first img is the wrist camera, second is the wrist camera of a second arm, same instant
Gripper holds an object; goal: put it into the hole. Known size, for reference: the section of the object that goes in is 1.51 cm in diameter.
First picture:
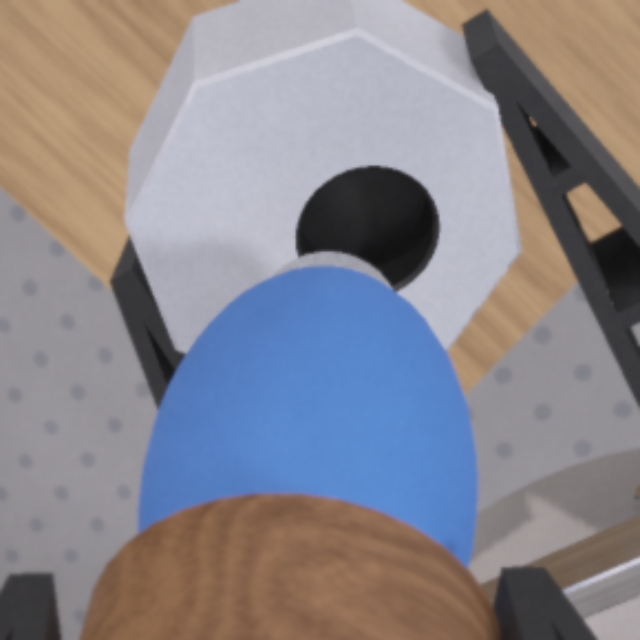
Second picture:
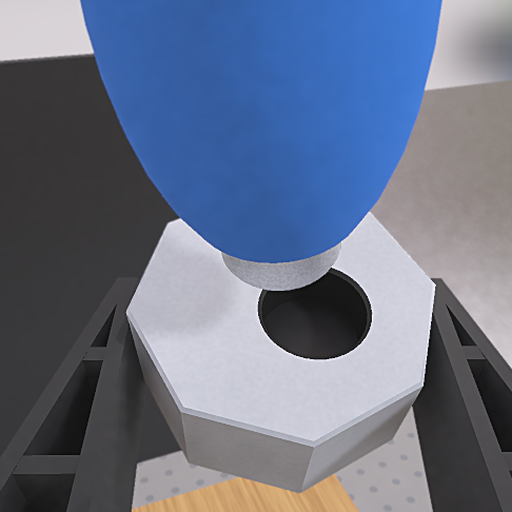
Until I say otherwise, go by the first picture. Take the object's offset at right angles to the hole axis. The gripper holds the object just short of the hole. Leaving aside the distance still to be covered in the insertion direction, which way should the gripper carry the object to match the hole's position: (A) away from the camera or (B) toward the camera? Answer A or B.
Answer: B

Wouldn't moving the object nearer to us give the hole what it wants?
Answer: Yes

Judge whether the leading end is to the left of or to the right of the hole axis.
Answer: left

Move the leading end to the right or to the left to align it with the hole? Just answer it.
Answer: right
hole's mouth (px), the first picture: (367, 235)
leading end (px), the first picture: (328, 312)
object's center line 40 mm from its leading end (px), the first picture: (301, 558)
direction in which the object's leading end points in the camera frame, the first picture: [0.11, -0.71, 0.70]
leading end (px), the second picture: (280, 247)
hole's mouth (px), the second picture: (314, 309)
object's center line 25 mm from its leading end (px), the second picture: (267, 65)
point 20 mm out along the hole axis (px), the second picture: (334, 213)
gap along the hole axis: 12.7 mm
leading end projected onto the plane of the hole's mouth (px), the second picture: (274, 303)
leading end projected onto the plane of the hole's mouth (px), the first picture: (319, 255)
